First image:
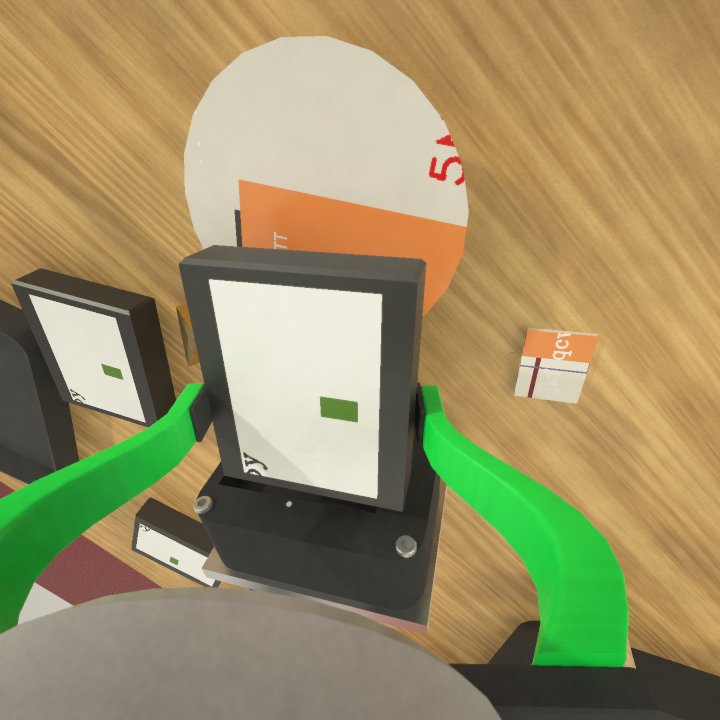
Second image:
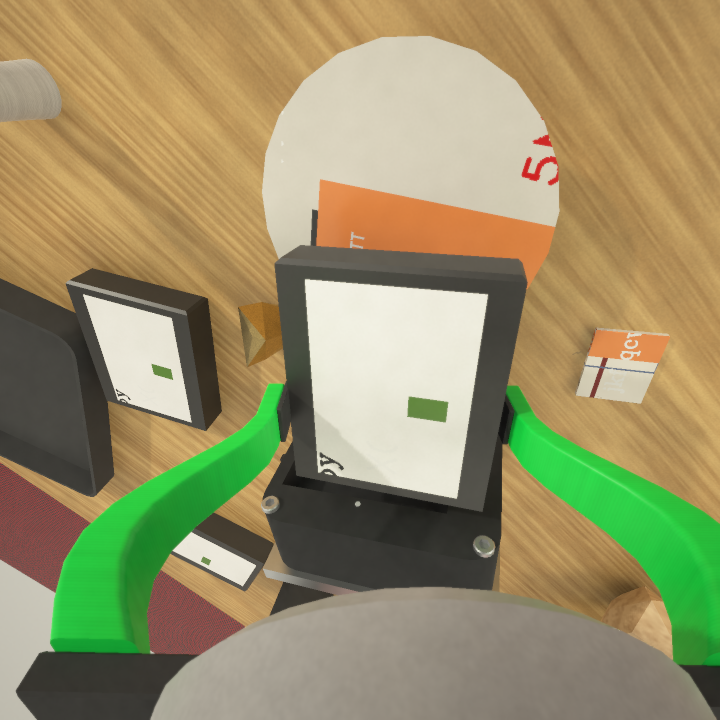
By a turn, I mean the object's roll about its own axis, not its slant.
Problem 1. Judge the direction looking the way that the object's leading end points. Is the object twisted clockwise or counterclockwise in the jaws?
clockwise

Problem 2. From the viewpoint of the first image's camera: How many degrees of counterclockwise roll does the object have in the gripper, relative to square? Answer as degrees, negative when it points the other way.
-14

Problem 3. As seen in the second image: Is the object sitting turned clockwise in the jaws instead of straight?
yes
